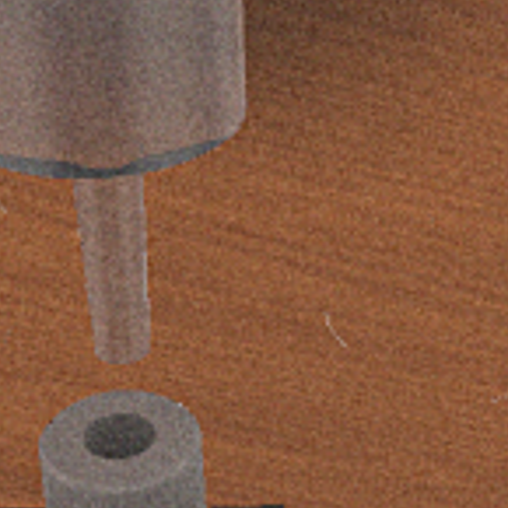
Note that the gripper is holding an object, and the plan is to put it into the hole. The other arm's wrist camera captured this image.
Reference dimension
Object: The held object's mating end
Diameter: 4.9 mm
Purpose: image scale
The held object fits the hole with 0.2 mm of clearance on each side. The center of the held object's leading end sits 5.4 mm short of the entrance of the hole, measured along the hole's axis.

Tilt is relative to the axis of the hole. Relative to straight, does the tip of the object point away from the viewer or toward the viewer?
toward
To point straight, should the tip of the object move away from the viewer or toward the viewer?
away
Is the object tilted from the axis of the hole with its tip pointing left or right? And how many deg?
left, 1 degree
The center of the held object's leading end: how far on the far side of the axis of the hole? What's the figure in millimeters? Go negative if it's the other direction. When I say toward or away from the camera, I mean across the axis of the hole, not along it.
2.9
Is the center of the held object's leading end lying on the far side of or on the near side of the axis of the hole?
far side
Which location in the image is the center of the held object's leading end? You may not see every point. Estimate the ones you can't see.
[122, 349]
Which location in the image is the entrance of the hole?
[119, 436]
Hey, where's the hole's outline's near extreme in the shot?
[121, 459]
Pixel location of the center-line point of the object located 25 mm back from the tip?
[94, 21]
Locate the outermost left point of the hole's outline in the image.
[82, 440]
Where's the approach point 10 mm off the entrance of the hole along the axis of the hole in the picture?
[107, 320]
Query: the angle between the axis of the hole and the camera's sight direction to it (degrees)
52 degrees
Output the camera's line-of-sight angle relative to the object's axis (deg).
57 degrees
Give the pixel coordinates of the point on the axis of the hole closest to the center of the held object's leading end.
[113, 374]
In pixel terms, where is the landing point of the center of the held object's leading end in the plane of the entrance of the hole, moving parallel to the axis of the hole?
[128, 409]
